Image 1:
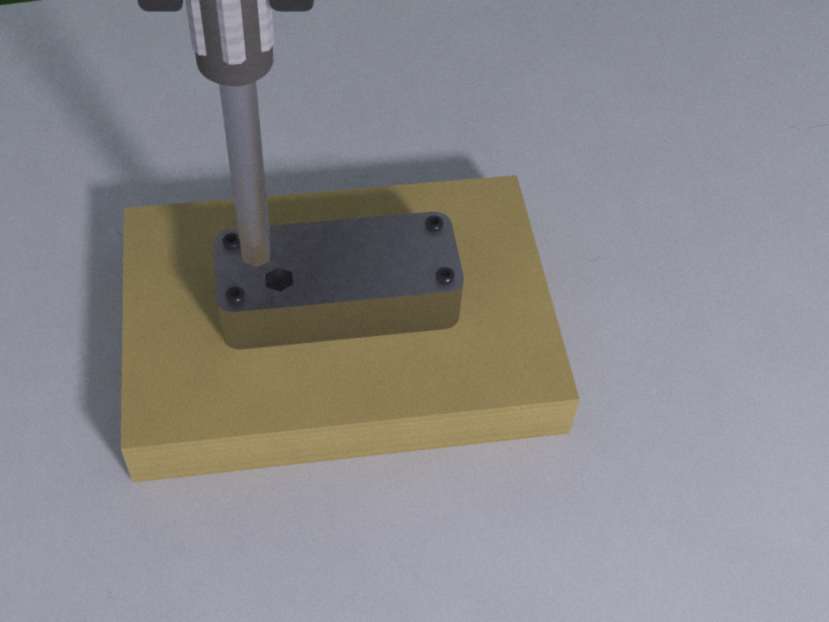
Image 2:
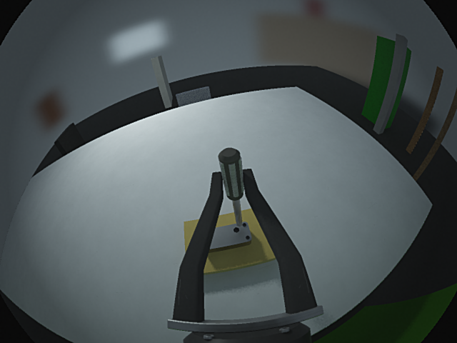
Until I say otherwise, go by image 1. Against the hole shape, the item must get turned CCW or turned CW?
CCW

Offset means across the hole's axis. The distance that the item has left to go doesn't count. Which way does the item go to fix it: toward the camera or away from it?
Away from the camera, 1.7 mm.

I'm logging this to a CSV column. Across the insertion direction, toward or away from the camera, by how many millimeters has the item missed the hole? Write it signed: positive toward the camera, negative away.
1.7

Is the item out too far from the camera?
No

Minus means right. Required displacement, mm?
-5.6 mm

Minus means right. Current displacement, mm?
5.6 mm

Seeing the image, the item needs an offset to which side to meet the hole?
The right
